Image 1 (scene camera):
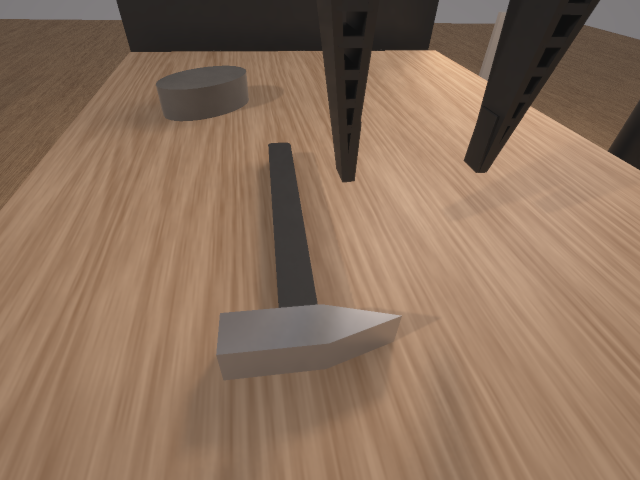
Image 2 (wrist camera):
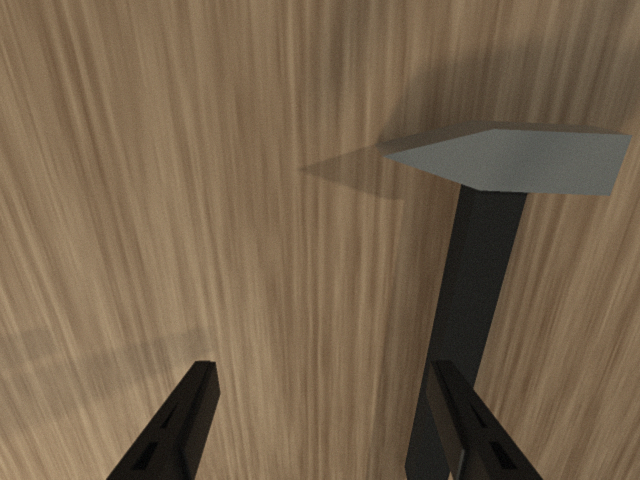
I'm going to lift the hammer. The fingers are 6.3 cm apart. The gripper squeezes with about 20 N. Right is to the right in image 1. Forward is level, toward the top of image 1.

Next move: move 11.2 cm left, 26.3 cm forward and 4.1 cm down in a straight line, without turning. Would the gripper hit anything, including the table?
Yes.
